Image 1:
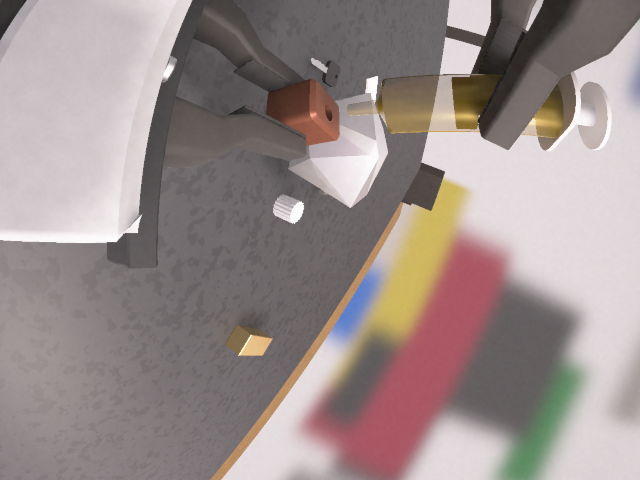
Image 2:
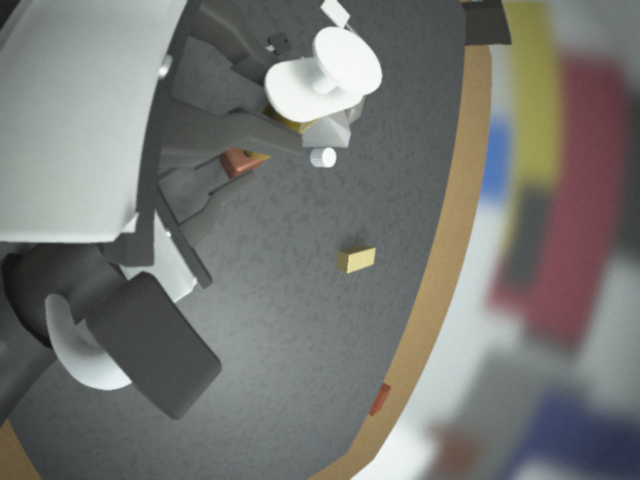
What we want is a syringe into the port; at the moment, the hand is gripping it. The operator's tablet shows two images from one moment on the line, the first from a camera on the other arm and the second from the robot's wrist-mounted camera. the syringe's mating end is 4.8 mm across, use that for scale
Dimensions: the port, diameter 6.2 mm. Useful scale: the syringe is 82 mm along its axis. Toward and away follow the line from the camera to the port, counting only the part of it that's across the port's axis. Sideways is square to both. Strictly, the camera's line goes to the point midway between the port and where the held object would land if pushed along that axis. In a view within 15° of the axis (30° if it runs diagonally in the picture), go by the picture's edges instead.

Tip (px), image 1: (349, 110)
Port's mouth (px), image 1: (328, 112)
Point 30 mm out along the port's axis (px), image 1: (415, 98)
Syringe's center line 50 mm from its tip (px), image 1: (507, 104)
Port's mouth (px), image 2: (249, 152)
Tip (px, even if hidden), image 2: (251, 151)
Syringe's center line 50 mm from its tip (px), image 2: (294, 107)
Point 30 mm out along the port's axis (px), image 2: (267, 126)
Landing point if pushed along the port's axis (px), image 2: (247, 157)
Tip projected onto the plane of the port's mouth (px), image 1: (325, 115)
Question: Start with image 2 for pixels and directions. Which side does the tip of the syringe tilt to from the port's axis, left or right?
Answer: Left
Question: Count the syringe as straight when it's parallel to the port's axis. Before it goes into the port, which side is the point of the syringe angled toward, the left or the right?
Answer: It's angled toward the left.
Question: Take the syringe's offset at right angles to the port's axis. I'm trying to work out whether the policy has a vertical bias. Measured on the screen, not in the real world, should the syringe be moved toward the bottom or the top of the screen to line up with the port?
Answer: Top
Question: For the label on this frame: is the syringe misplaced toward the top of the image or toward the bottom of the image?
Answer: Bottom
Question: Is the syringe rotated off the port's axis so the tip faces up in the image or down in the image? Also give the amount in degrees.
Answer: Up, 4 deg
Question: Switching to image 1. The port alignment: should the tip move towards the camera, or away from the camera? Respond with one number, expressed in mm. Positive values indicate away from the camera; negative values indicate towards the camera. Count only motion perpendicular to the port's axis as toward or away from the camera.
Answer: 3.3
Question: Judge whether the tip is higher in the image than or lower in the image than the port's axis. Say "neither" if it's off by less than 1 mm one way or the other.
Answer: neither
